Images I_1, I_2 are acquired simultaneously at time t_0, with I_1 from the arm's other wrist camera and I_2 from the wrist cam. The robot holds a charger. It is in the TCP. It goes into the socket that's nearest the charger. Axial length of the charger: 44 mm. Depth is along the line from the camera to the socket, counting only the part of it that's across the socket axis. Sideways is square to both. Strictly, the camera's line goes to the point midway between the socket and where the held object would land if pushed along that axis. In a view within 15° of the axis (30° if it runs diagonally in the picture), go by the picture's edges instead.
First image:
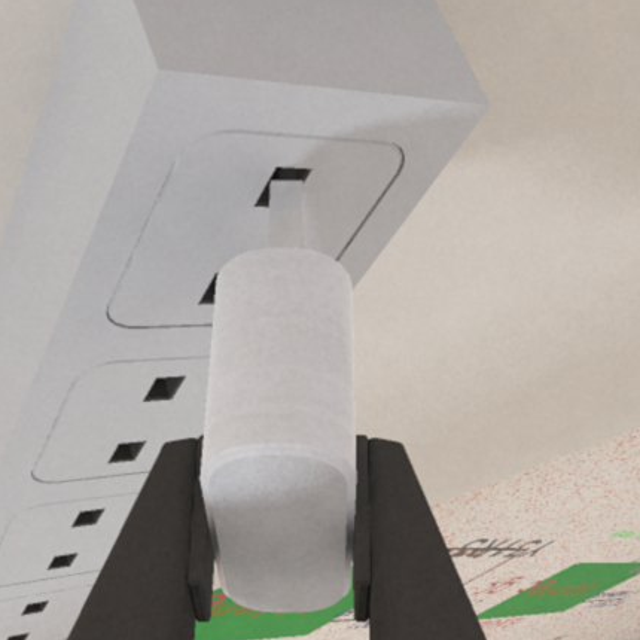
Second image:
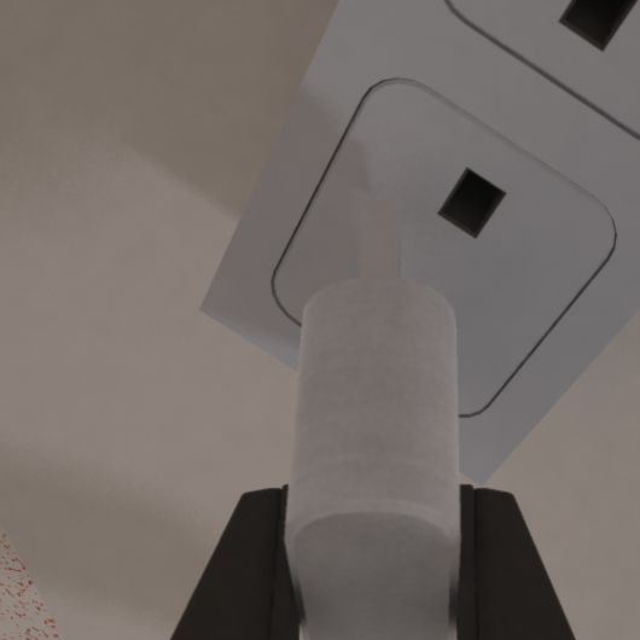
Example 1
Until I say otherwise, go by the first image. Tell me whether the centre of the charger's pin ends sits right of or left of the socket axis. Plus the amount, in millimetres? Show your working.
Tip at (289, 257), socket at (251, 241)
Gap along the axis ≈ 4.7 mm
Pushed straight in, it lands at (279, 230)
Its miss has a component of 30.2 px right
Scale that way ≈ 7.25 px/mm
Offset = 30.2 / 7.25 = 4.2 mm
Answer: right, 4.2 mm
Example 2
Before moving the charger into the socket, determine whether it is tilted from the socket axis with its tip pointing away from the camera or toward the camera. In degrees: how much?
away, 14 deg
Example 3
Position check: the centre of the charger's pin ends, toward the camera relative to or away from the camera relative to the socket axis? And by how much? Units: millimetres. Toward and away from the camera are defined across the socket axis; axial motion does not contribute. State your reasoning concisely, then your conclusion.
The first image: tip at (289, 257), socket at (251, 241)
The second image: tip at (385, 287), socket at (430, 266)
Let g be the gap along the axis, d the offset away from the first image's camera, and s the offset to the right in the first image
s ≈ 4.2 mm
In the first image it looks 3.8 mm out along the axis: 0.83 g + 0.55 d - 0.01 s = 3.8
In the second image it looks 4.9 mm out along the axis: 0.63 g - 0.65 d + 0.43 s = 4.9
Solving: g = 4.7 mm, d = -0.2 mm
Answer: toward, 0.2 mm
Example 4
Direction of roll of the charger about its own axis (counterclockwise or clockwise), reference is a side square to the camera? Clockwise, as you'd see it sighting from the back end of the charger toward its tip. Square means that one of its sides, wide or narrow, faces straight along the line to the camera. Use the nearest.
counterclockwise
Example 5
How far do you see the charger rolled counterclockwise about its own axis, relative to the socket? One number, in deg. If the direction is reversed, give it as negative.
25
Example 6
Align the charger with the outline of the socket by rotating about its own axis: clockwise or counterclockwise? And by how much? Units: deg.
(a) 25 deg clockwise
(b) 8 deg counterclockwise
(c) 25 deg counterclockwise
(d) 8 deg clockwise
a
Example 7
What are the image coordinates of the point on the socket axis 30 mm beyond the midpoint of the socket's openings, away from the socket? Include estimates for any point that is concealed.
(321, 429)
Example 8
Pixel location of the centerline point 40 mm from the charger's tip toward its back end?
(282, 514)
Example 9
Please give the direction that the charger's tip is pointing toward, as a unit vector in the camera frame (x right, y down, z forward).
[0.00, -0.81, 0.58]
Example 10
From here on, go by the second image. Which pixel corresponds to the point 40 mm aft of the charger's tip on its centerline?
(377, 578)
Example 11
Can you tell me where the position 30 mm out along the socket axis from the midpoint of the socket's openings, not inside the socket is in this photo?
(337, 424)
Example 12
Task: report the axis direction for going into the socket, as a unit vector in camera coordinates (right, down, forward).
[0.33, -0.66, 0.68]
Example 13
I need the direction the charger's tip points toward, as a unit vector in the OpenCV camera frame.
[0.00, -0.81, 0.58]
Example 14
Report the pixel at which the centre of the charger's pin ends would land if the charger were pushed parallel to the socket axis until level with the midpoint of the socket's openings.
(398, 265)
